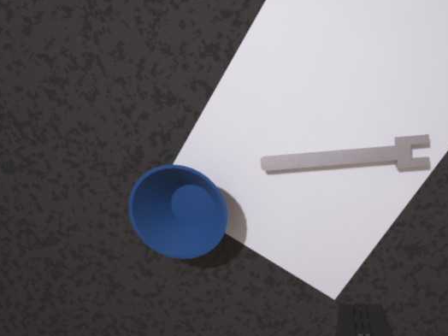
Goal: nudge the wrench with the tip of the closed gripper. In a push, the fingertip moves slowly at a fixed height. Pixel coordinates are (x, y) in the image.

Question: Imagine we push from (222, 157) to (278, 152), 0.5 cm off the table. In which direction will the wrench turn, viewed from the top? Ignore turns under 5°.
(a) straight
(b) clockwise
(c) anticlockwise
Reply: a
